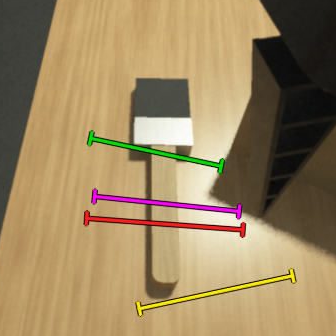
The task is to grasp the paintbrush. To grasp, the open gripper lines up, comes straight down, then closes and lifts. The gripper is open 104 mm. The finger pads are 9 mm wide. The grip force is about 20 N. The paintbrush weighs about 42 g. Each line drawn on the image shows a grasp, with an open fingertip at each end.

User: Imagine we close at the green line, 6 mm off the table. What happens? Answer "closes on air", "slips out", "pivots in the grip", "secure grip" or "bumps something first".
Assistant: secure grip
